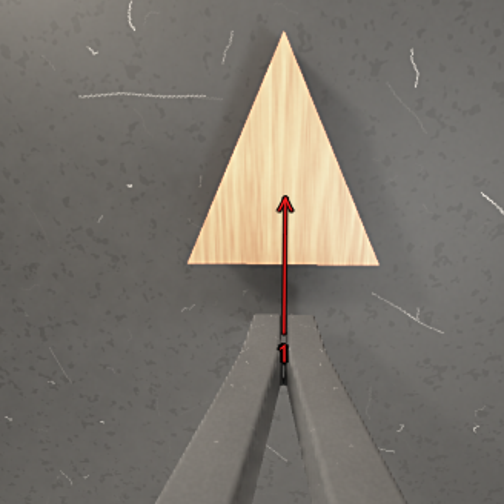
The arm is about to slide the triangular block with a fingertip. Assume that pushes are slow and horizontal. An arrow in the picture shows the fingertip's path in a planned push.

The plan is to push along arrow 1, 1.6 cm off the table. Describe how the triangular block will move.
It slides along with almost no turn.
